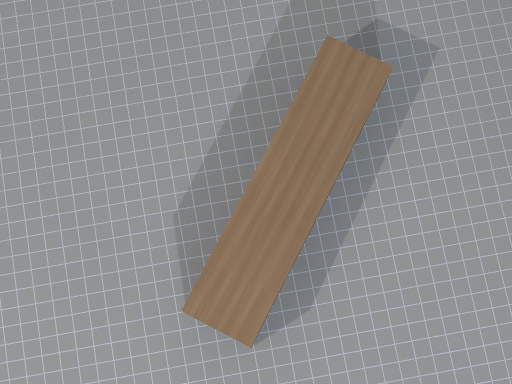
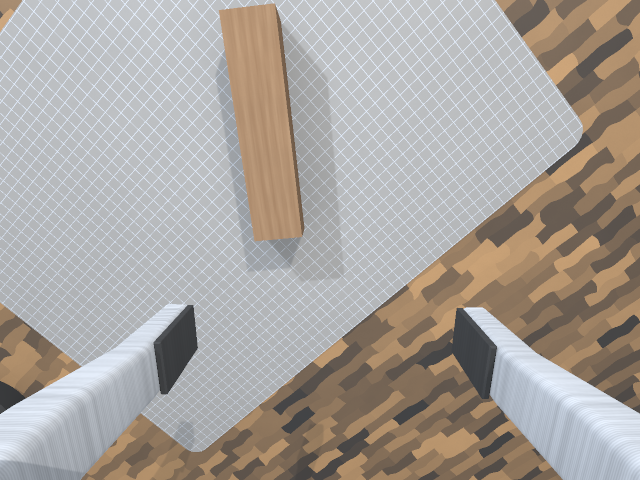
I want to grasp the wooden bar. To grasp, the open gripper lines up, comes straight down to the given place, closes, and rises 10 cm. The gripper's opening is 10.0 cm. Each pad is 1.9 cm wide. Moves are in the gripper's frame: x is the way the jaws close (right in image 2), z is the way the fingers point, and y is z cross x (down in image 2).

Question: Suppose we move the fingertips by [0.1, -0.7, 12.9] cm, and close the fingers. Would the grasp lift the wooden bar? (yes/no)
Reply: no

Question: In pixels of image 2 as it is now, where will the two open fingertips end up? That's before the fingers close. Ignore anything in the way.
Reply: [261, 233] and [391, 234]
